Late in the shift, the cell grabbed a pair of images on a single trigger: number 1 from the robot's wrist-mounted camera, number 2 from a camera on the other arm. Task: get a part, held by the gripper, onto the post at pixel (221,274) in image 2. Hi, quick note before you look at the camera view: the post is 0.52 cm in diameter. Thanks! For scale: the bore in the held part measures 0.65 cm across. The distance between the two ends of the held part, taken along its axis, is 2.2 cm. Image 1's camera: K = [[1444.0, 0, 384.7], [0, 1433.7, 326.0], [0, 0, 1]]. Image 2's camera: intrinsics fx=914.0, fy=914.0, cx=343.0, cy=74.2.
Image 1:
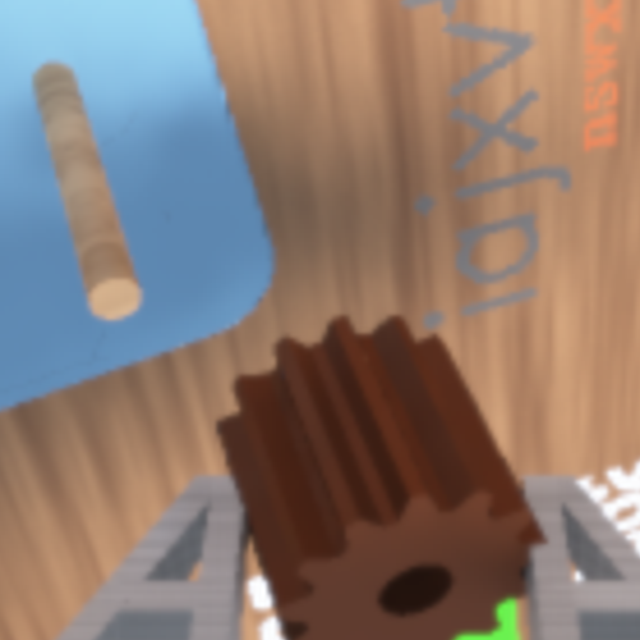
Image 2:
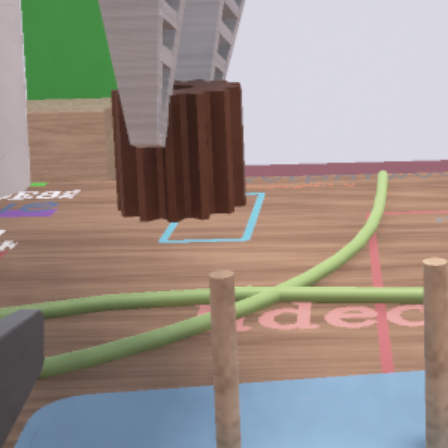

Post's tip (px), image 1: [115, 299]
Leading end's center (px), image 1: [340, 410]
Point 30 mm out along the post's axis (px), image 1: [177, 521]
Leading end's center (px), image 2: [183, 205]
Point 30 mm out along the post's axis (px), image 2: [215, 130]
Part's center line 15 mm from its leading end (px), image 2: [179, 125]
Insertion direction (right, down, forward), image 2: [0.03, 0.99, 0.11]
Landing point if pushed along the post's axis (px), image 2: [187, 304]
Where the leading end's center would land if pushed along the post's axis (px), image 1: [287, 284]
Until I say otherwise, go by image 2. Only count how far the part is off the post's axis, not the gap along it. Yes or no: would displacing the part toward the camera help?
No
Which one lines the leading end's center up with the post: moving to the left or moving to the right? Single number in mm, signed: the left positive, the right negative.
-6.8
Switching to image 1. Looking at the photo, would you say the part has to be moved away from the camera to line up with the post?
No
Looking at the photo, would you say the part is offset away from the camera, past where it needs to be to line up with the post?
Yes
